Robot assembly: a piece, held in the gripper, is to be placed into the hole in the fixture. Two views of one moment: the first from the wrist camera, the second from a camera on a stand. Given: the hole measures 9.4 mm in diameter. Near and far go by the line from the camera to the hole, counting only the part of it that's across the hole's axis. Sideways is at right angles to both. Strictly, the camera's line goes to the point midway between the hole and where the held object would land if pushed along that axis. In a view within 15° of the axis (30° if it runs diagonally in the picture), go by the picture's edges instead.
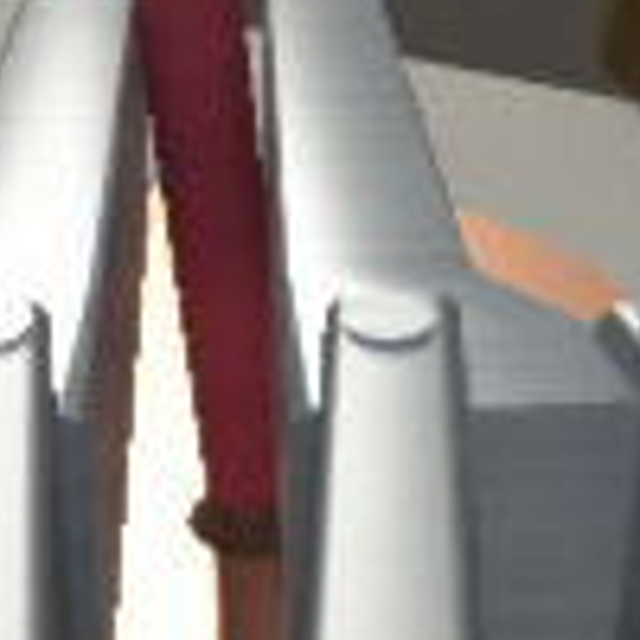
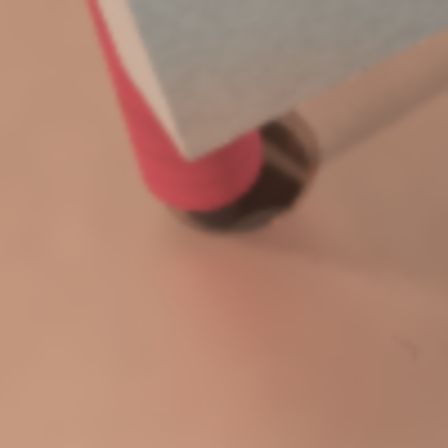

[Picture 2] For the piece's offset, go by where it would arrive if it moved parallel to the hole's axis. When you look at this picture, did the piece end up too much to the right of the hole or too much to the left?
left
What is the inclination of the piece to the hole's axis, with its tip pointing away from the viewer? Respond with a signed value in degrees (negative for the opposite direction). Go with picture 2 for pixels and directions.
+5
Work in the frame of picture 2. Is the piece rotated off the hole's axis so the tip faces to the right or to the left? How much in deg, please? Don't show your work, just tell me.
3° left
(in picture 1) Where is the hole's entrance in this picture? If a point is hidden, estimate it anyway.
(250, 519)
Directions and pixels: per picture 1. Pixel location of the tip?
(251, 488)
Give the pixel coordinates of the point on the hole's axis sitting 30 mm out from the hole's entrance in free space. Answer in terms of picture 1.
(246, 221)
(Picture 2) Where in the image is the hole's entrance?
(238, 165)
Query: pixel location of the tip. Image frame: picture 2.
(203, 165)
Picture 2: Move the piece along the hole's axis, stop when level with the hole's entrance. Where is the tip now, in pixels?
(209, 179)
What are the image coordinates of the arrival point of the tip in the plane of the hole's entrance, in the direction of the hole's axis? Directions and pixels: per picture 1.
(252, 504)
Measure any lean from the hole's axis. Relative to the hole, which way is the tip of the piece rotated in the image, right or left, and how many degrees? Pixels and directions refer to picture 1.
Right, 5 degrees
